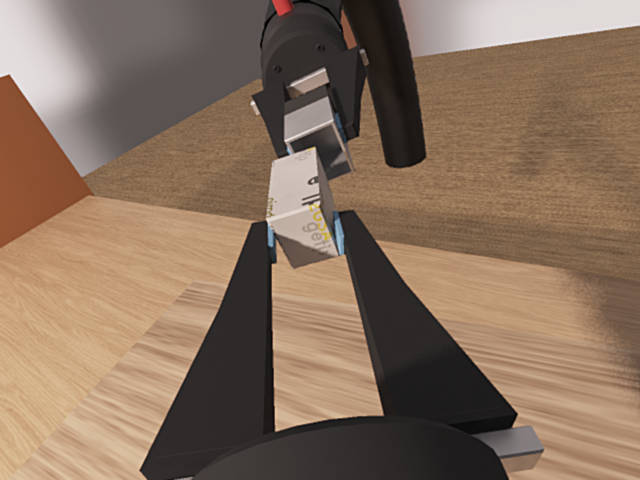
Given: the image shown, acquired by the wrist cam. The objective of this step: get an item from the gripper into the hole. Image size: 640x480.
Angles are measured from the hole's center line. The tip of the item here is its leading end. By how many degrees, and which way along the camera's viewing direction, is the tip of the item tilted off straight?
3° away from the camera
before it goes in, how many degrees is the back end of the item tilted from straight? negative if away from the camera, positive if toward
+3°
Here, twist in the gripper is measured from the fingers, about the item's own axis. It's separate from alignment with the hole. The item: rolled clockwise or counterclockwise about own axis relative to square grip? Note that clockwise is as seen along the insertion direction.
Counterclockwise
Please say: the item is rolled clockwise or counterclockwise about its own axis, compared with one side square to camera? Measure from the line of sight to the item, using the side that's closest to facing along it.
Counterclockwise
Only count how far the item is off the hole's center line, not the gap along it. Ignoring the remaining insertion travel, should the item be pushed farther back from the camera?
No.
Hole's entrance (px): x=321, y=157
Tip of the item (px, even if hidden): x=303, y=177
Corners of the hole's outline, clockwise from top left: x=289, y=142, x=331, y=124, x=351, y=171, x=312, y=187
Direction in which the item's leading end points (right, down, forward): [-0.05, -0.62, 0.79]
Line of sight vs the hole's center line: 29°
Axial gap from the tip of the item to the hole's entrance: 11.2 mm
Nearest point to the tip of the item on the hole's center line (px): x=323, y=168
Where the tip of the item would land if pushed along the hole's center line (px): x=302, y=166
